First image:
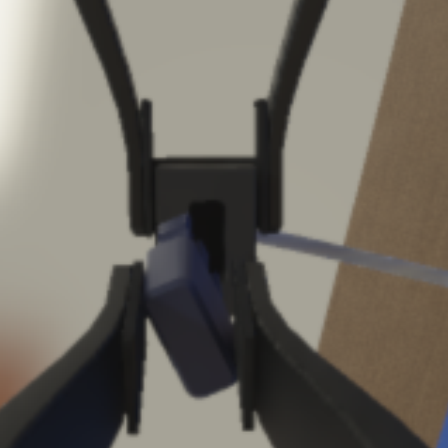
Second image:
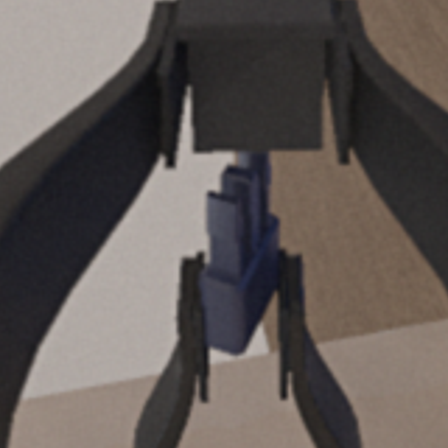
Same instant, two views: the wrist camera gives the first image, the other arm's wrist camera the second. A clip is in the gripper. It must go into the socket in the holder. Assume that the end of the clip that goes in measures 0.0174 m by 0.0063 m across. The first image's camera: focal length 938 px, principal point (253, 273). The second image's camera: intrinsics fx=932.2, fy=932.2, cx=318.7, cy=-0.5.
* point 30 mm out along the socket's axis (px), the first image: (210, 267)
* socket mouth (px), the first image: (207, 244)
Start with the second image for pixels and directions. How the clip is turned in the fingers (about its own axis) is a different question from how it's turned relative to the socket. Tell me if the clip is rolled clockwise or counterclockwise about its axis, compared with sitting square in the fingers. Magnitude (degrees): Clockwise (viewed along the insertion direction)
counterclockwise, 24 deg
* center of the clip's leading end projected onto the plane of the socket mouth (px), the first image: (190, 242)
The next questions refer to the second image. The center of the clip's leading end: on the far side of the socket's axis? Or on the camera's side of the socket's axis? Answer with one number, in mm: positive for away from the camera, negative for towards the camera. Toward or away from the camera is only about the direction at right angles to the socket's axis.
-0.4
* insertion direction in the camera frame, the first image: [-0.07, -0.17, 0.98]
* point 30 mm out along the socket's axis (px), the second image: (260, 243)
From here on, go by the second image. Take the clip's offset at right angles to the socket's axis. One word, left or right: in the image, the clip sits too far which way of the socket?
left
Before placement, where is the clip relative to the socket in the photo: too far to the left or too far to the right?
It's too far to the left.
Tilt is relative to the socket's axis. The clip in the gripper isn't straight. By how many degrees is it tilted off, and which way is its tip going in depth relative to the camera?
12°, tip toward the camera
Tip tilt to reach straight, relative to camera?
12° away from the camera.
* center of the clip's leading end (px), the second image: (238, 171)
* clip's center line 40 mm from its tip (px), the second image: (243, 309)
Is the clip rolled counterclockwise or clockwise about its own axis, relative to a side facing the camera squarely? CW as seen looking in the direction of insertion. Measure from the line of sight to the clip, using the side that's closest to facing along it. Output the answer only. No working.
counterclockwise
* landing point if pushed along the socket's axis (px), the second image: (237, 107)
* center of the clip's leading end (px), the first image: (190, 252)
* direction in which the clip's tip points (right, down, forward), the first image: [-0.07, -0.37, 0.93]
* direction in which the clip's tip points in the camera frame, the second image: [0.03, -0.83, -0.56]
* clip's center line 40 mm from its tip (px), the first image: (190, 338)
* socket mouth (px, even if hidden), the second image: (258, 105)
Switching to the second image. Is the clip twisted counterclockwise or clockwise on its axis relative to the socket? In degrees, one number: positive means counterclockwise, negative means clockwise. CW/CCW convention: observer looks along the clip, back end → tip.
+24
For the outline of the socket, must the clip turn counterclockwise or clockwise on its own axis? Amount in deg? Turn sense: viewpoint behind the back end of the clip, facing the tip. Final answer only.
clockwise, 24 deg
